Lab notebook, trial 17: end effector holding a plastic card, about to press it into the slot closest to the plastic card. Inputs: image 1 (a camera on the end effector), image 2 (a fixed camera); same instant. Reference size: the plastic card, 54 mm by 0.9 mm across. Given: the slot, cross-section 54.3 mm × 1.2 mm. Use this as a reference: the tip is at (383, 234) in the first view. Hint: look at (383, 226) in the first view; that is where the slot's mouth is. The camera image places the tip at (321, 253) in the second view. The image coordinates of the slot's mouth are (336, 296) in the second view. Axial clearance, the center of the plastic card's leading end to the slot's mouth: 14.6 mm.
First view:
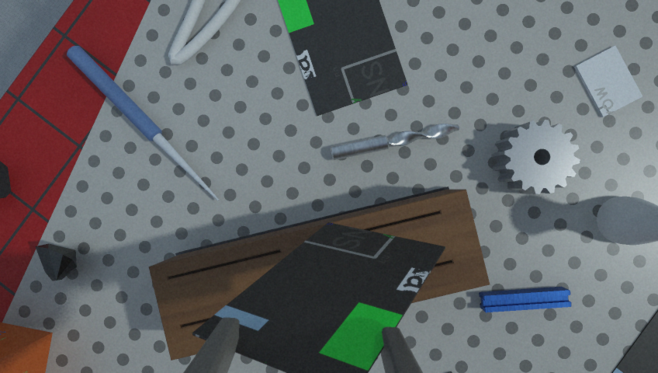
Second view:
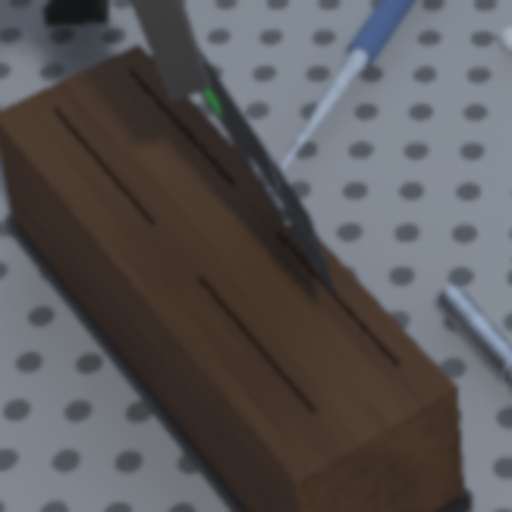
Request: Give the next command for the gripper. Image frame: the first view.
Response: Swing the plastic card's tail end 27.3 deg to the right and 19.4 deg toward the top of the picture, pivoting on its tip. Roll it 17.7 deg anticlockwise, as seen from its tail end. Move the plastic card 1.2 mm to the right and 2.3 mm toward the top of the picture. Then push it straight in.
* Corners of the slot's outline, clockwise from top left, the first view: (328, 238), (437, 211), (438, 214), (328, 240)
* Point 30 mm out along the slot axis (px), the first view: (389, 232)
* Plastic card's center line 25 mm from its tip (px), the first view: (358, 261)
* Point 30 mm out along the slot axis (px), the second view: (327, 208)
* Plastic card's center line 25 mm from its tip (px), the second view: (266, 171)
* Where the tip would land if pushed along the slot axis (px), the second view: (325, 295)
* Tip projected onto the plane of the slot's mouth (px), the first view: (380, 231)
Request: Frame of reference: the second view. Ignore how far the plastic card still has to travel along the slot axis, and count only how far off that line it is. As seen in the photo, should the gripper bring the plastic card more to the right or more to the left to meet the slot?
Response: It should bring it more to the right.
